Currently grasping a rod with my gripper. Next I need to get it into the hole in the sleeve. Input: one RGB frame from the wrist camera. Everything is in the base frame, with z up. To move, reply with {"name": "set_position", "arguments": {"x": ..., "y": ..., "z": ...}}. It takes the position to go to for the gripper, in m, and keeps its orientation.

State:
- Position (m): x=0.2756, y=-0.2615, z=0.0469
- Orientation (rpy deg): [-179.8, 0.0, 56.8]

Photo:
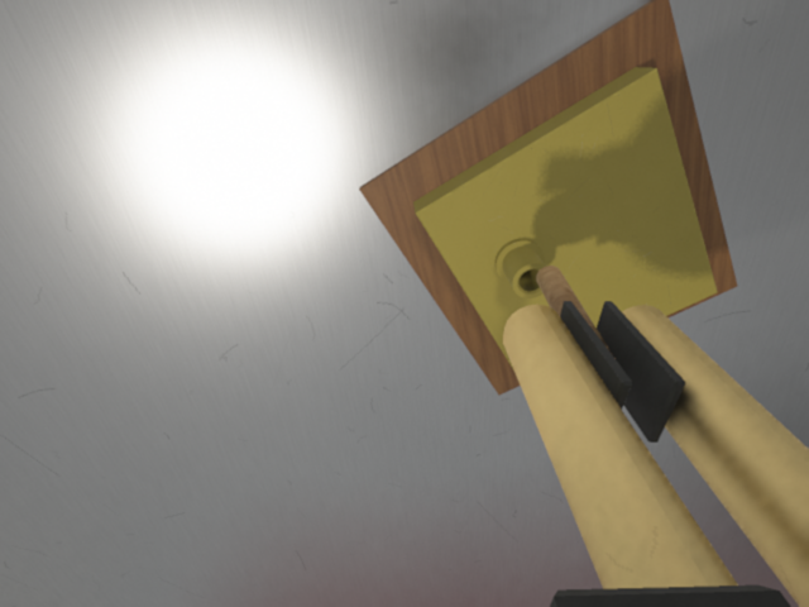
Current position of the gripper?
x=0.2756, y=-0.2615, z=0.0469
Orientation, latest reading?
[-179.8, 0.0, 56.8]
